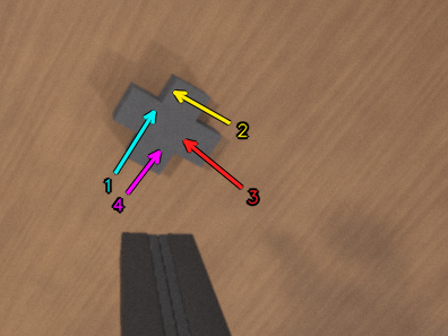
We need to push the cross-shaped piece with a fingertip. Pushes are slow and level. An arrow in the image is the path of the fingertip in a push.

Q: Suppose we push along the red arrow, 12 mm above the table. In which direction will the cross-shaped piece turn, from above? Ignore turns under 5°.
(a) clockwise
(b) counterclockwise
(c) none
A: c
